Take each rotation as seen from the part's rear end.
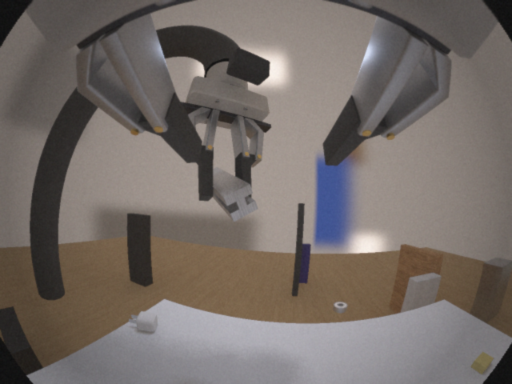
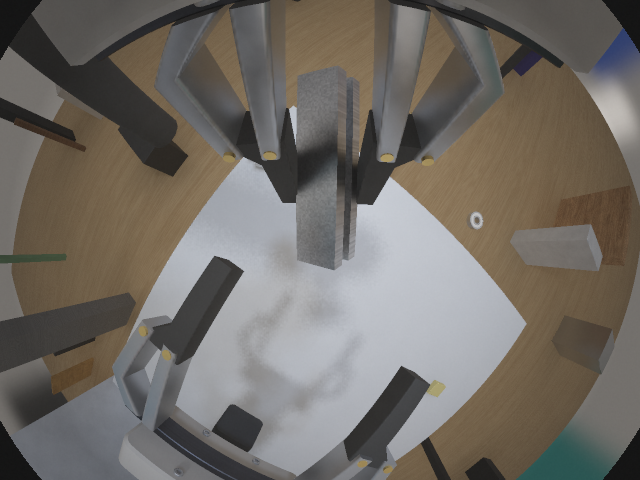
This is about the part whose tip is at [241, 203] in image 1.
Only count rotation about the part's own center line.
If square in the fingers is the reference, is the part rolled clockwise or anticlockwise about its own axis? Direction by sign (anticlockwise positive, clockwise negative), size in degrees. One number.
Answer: -31
